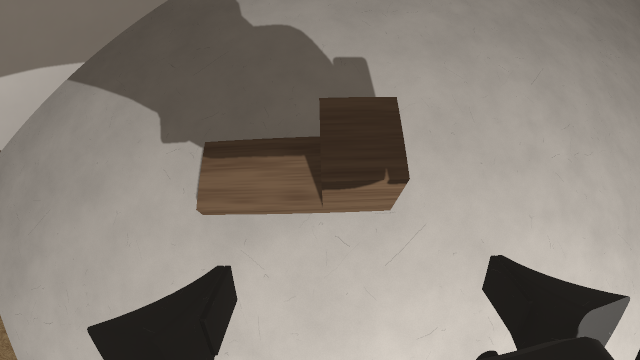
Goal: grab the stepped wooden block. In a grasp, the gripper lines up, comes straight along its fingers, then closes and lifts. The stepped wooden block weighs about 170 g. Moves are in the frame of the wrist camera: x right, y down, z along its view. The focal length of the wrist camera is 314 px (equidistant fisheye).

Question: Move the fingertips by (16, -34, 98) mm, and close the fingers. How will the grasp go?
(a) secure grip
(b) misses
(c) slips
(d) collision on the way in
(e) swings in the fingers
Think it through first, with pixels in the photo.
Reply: Open fingertips: (298, 184) and (436, 180)
Their height above the table: 45 mm
Way in: clear.
The fingers overlap it by 19 mm from their tips.
Width at the pads: 52 mm
Once gripped, the pads press on it head-on.
Weight: about 170 g
Center of mass: (327, 163)
The pads can hold that.
Answer: a
